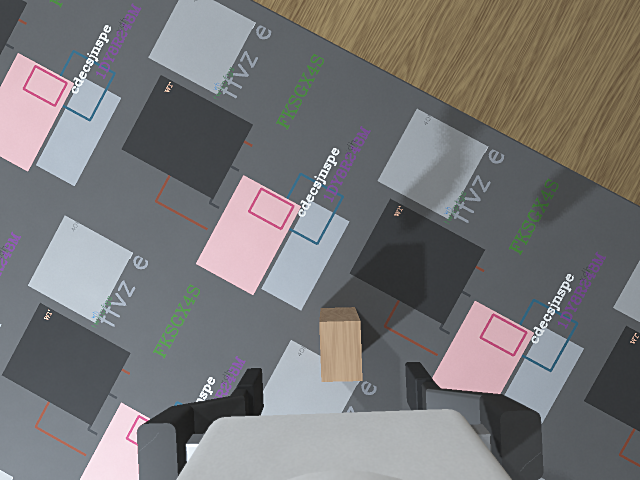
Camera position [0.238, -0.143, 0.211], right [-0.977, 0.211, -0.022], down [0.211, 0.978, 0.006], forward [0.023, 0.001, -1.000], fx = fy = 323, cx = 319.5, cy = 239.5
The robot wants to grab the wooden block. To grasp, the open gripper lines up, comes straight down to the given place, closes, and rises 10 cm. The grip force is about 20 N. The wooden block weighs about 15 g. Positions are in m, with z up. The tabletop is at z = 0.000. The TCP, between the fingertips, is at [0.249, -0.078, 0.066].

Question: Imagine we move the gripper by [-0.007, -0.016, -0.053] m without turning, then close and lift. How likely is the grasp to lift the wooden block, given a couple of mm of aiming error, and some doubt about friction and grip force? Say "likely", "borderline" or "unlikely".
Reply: likely

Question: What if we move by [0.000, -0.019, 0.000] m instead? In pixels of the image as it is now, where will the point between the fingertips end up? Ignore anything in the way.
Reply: [325, 343]

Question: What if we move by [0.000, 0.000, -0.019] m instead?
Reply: [333, 368]

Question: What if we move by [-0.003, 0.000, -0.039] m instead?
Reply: [338, 353]

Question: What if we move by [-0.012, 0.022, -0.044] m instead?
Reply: [360, 384]
